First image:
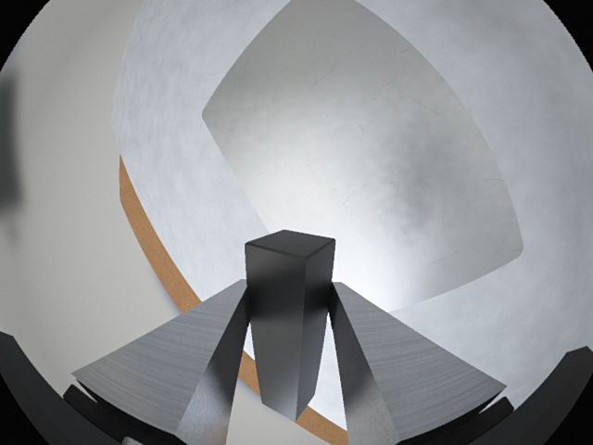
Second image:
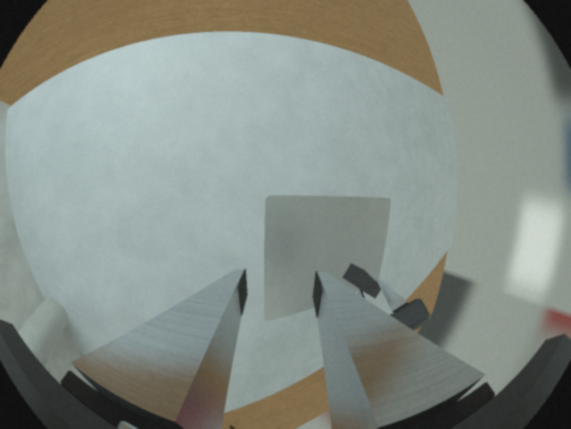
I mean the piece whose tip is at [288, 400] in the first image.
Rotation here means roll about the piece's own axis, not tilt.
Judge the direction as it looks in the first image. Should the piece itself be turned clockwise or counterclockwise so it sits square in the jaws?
Counterclockwise
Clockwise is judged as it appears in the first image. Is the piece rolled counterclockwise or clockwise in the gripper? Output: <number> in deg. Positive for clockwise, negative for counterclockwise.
31
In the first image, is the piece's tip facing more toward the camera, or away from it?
Away
